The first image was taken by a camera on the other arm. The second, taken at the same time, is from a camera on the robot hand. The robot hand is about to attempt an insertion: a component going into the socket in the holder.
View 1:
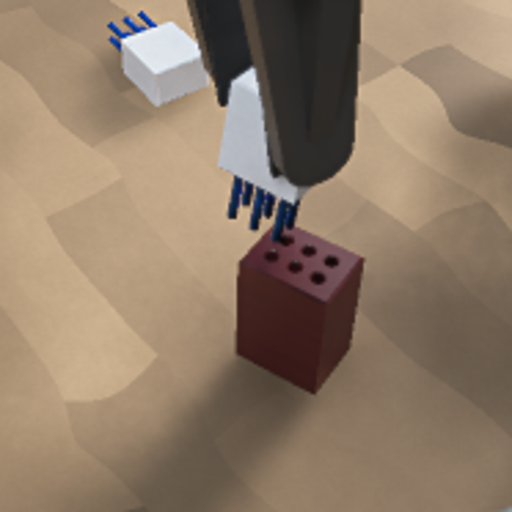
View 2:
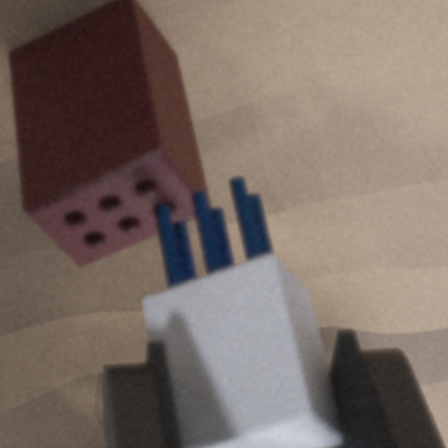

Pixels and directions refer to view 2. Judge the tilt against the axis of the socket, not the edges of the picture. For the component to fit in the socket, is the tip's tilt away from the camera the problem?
No

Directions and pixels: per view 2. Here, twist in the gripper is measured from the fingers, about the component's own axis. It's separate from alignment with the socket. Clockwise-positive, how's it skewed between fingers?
-31°

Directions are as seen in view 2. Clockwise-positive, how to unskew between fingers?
+31°

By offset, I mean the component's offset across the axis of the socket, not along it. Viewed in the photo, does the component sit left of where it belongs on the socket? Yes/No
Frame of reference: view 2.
No

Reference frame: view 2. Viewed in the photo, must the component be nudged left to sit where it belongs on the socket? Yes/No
Yes

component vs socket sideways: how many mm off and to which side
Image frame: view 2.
8 mm, right

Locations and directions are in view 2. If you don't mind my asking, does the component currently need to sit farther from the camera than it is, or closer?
farther

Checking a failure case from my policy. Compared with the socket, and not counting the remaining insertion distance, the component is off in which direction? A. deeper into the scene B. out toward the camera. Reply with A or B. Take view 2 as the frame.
B

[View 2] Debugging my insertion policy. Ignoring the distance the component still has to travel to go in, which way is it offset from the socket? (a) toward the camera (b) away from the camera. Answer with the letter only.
a
